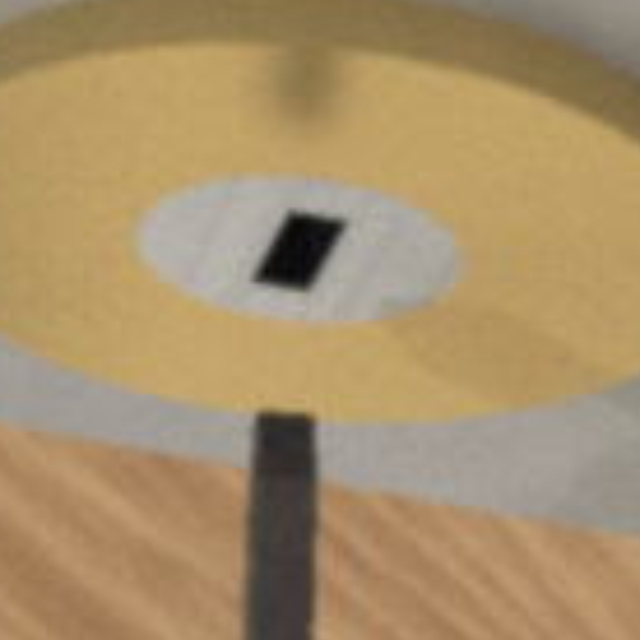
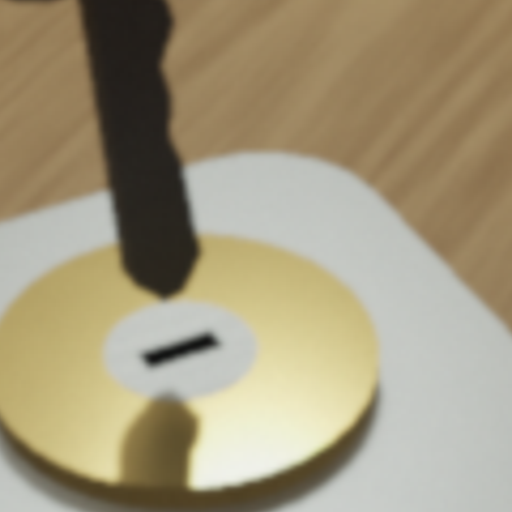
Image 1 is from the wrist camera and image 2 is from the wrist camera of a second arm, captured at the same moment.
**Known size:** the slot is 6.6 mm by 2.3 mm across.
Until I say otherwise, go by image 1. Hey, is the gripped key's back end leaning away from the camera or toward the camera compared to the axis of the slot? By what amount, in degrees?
Away, 6 degrees
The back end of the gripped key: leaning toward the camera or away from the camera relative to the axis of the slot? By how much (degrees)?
Away, 6 degrees
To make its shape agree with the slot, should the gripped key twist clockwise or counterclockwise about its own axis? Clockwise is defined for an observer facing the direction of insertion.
Clockwise
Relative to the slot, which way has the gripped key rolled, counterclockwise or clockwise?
Counterclockwise
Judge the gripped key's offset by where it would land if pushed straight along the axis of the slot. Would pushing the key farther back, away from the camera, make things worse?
Yes
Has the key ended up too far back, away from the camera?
Yes
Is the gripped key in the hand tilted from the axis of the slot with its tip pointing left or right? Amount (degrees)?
Left, 2 degrees
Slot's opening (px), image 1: (299, 251)
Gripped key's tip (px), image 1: (283, 419)
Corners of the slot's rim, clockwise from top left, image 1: (289, 208), (350, 219), (308, 291), (250, 281)
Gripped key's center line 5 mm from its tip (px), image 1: (280, 555)
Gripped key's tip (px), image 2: (167, 290)
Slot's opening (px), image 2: (180, 350)
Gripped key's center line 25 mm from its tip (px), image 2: (130, 30)
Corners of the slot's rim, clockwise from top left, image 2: (137, 354), (211, 330), (224, 346), (148, 370)
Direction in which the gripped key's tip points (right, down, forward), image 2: [0.15, 0.69, 0.70]
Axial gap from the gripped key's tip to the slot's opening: 6.5 mm
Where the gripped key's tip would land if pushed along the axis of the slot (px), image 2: (170, 353)
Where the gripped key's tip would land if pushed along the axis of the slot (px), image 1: (293, 259)
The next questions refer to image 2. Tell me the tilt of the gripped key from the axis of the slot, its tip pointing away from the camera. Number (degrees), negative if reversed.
5
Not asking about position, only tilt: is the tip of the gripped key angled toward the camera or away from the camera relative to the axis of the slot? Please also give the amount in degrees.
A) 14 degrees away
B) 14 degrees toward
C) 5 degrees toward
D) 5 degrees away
D
